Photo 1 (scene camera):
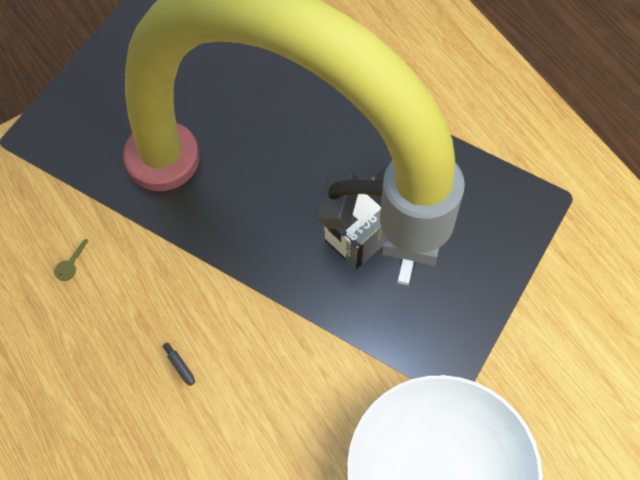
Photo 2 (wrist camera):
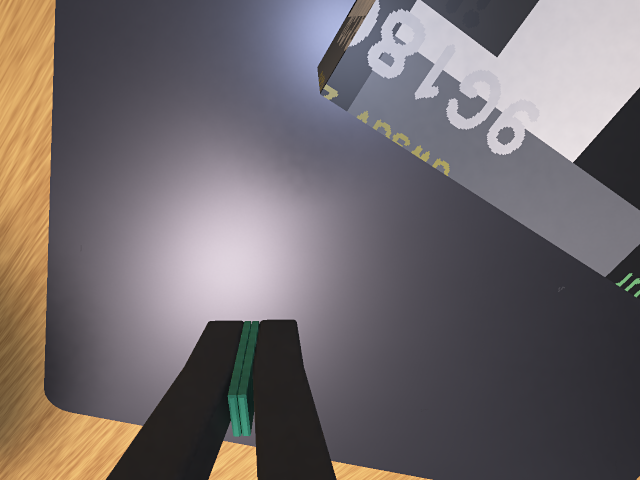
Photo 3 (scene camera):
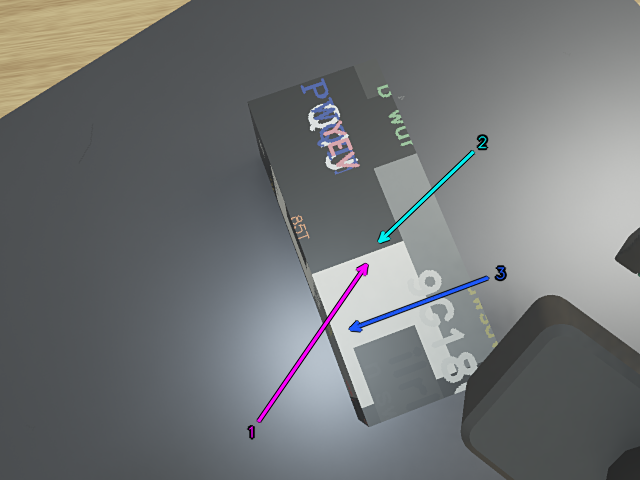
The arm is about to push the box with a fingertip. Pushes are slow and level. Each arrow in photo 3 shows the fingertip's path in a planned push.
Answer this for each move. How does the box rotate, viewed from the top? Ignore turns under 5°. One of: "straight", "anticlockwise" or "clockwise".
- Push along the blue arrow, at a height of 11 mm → clockwise
